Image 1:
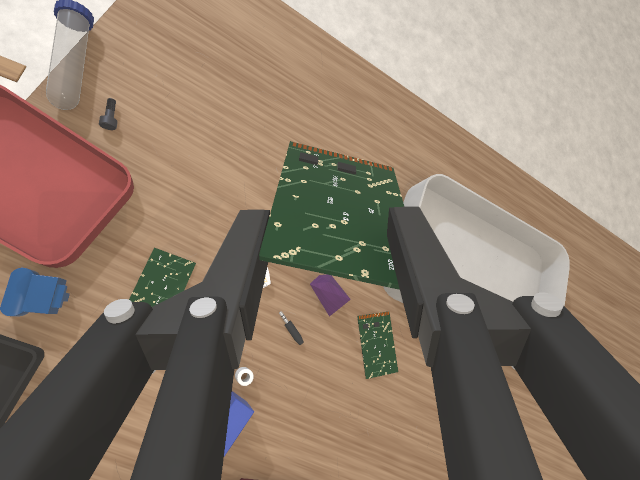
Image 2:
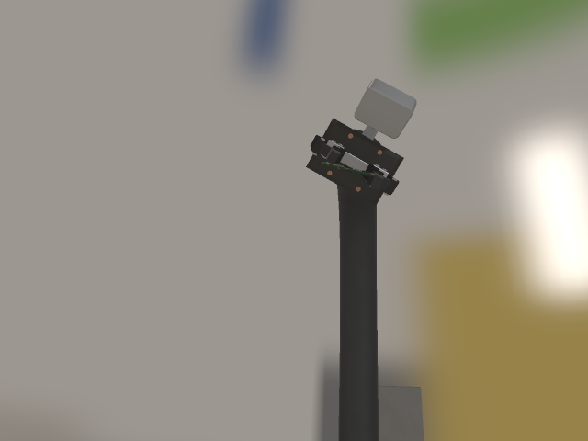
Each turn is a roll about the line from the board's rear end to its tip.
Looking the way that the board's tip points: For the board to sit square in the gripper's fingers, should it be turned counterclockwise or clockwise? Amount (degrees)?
Counterclockwise, 16 deg
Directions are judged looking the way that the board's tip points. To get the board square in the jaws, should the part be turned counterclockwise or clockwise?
Counterclockwise
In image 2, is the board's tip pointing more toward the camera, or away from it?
Toward
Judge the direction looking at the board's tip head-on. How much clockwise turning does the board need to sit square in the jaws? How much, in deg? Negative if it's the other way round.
+16
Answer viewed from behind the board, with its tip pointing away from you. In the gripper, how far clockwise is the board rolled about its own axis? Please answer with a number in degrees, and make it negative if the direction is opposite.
+16
